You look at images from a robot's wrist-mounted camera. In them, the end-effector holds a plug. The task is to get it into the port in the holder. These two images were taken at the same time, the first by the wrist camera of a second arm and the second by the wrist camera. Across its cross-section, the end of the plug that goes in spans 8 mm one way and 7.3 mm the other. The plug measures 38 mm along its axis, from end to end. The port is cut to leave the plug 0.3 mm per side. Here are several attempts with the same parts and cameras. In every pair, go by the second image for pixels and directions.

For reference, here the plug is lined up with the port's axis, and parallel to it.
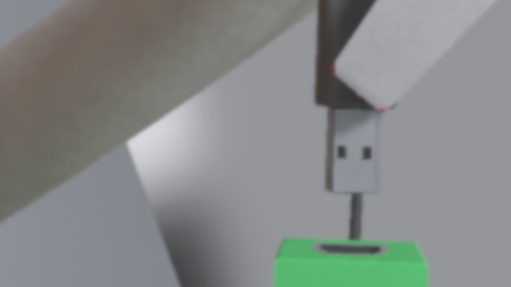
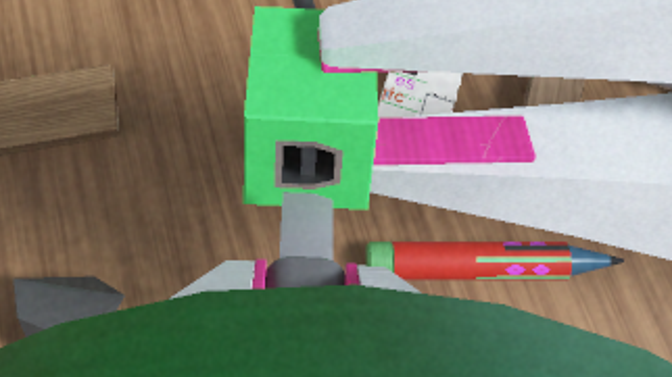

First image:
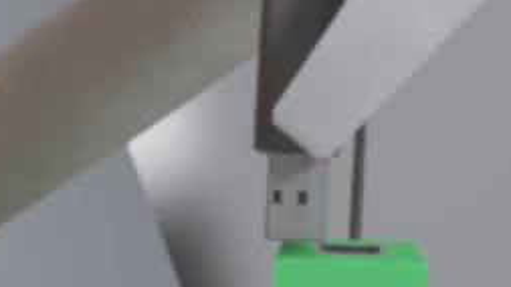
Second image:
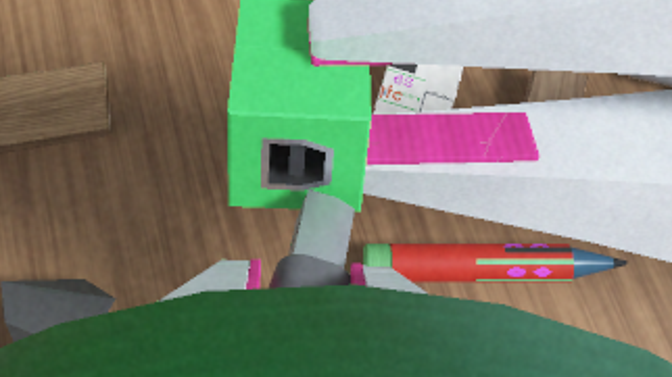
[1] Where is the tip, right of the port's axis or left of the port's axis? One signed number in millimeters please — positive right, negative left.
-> 4.4
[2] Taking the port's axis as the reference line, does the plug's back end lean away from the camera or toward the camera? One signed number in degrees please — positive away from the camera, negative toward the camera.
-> -0.4
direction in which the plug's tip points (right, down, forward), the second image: [0.18, -0.57, 0.80]

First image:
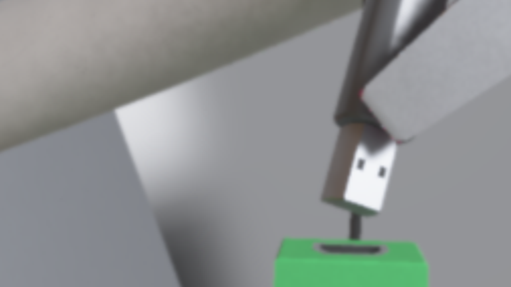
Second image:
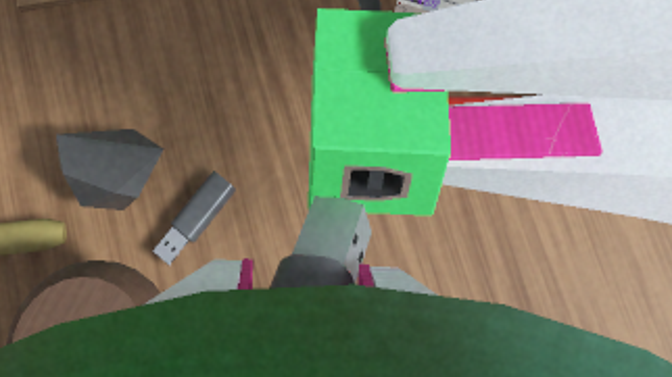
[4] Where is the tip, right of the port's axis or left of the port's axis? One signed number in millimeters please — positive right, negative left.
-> -4.6
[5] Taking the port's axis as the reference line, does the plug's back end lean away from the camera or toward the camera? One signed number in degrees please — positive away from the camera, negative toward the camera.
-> -15.0
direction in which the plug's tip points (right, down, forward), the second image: [0.29, -0.54, 0.79]

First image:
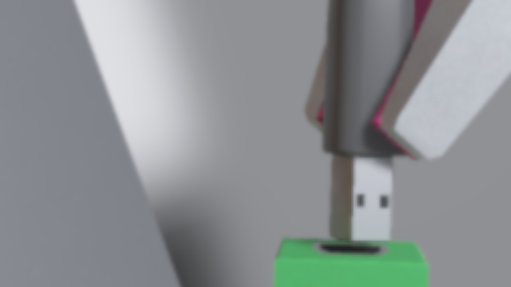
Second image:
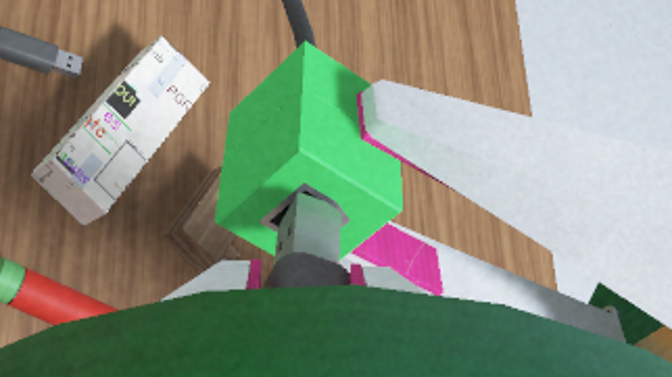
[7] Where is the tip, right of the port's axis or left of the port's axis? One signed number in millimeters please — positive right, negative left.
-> 0.4
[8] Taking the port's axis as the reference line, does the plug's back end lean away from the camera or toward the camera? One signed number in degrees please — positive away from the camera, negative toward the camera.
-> -1.4
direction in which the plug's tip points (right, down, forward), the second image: [0.05, -0.50, 0.86]

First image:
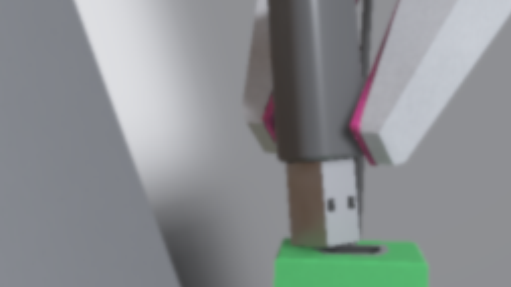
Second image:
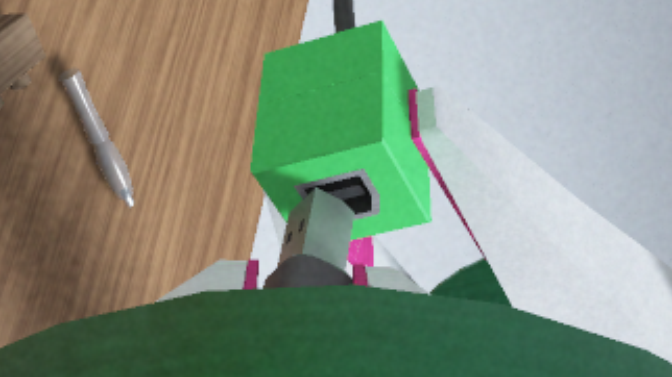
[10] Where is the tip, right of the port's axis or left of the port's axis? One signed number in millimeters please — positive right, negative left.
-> -2.6
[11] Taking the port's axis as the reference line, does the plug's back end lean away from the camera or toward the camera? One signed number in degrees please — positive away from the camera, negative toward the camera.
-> 0.8
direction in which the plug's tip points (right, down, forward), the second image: [0.16, -0.59, 0.79]
